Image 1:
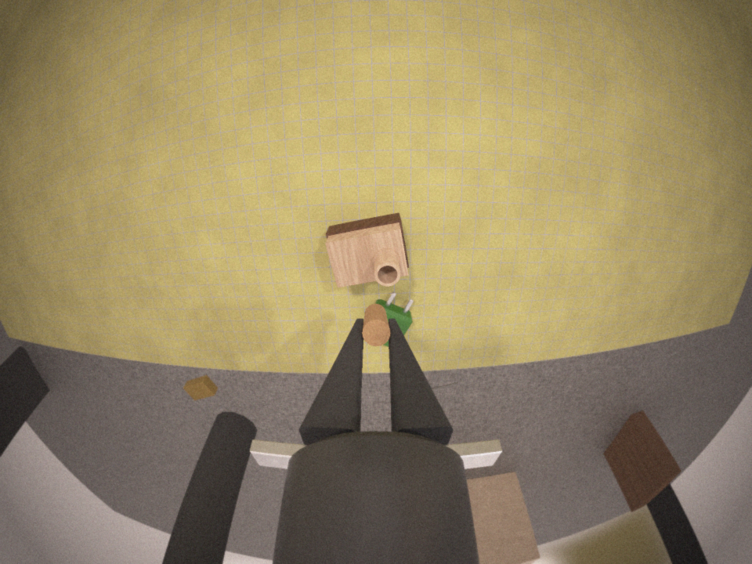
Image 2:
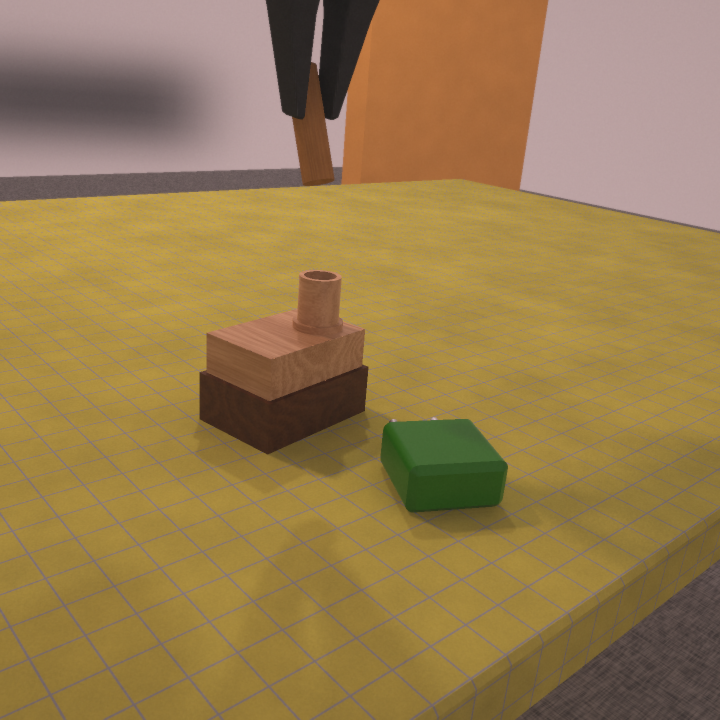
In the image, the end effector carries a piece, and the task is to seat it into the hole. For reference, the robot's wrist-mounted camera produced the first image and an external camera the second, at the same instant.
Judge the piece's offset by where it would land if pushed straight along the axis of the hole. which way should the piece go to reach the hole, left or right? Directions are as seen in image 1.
right
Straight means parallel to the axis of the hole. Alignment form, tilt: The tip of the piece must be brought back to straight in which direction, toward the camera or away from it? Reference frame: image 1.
The tip must be brought back 21.7° toward the camera.
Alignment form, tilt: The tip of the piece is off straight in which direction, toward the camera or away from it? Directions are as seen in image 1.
The tip is off straight by 21.7° away from the camera.
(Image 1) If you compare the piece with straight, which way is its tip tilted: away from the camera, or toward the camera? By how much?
Away from the camera, 21.7 degrees
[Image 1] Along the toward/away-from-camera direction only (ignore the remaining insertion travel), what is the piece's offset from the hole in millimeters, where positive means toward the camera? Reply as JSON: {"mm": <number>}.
{"mm": -6.5}
